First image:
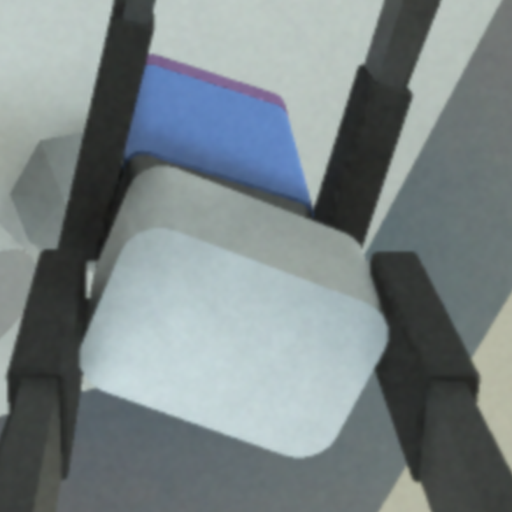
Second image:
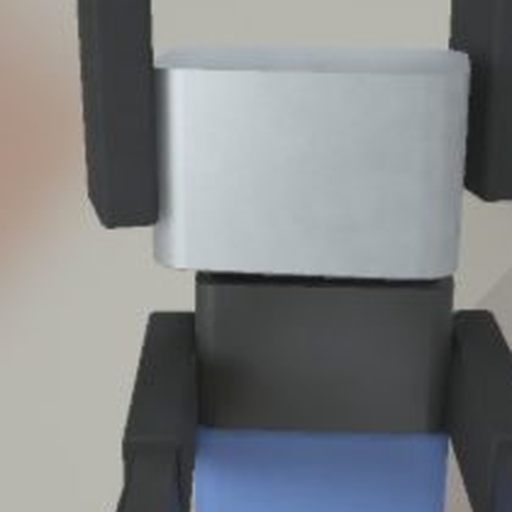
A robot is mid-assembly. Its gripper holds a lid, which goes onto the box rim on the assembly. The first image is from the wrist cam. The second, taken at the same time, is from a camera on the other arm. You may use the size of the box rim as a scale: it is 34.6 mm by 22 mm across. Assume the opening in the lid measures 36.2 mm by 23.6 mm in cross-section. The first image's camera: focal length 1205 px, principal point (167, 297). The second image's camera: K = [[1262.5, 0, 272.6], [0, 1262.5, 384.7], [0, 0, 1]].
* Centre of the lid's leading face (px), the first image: (227, 273)
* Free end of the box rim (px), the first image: (206, 283)
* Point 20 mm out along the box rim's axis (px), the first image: (209, 338)
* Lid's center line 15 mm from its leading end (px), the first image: (230, 316)
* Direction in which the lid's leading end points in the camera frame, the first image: [0.02, -0.43, 0.90]
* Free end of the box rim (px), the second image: (325, 263)
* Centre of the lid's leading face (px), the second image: (310, 247)
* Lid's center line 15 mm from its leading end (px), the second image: (311, 136)
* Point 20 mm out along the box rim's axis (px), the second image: (328, 118)
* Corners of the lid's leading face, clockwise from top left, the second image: (184, 219), (456, 228), (458, 282), (144, 269)
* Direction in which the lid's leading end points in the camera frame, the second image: [-0.01, 0.93, 0.36]
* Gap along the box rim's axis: 0.0033 m
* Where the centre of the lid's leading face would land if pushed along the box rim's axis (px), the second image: (309, 271)
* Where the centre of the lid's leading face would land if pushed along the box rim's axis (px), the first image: (226, 265)
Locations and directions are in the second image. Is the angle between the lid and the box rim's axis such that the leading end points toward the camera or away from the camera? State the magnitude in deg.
1 degree toward
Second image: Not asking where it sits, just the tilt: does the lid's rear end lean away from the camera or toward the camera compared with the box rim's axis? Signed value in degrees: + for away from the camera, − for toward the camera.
1
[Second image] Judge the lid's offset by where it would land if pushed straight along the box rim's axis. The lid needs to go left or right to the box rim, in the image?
Right
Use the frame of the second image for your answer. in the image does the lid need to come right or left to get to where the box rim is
right
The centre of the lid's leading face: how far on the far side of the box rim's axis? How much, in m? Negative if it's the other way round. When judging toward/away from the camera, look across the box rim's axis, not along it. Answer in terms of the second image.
-0.0039
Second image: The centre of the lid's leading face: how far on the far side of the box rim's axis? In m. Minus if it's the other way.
-0.0039
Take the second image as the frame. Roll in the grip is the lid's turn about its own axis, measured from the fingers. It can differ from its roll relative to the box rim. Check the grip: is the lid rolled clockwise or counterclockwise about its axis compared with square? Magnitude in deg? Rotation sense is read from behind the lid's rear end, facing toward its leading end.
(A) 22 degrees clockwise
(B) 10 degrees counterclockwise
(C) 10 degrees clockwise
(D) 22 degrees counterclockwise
A
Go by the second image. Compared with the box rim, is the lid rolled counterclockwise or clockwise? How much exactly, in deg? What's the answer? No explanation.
4 degrees clockwise
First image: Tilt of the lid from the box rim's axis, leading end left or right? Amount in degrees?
0 degrees
